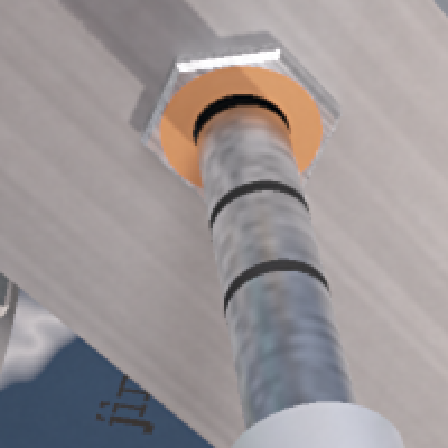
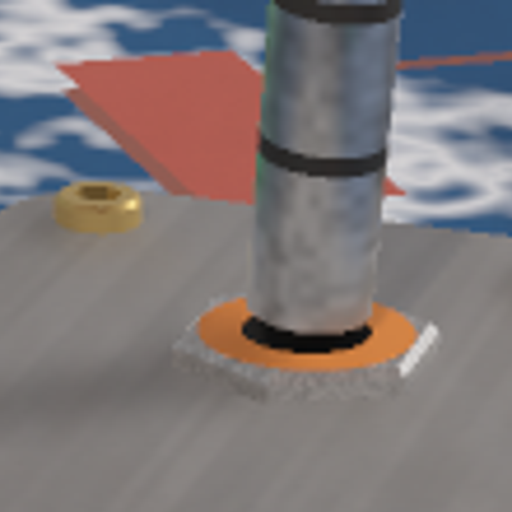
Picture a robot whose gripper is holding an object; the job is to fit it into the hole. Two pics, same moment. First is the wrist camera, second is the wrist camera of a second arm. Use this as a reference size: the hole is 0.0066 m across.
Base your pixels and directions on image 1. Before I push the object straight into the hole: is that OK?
Not yet. Tilt the object's tail end 5.7° left, pivoting on its leading end. Then push it straight in.
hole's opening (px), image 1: [241, 132]
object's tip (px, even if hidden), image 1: [241, 135]
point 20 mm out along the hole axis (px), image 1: [251, 339]
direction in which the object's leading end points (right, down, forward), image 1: [-0.19, -0.59, 0.78]
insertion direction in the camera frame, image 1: [-0.09, -0.61, 0.79]
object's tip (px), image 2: [306, 323]
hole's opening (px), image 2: [306, 331]
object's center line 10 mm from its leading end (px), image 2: [324, 132]
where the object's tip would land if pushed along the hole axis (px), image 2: [306, 331]
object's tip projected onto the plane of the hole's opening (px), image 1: [241, 132]
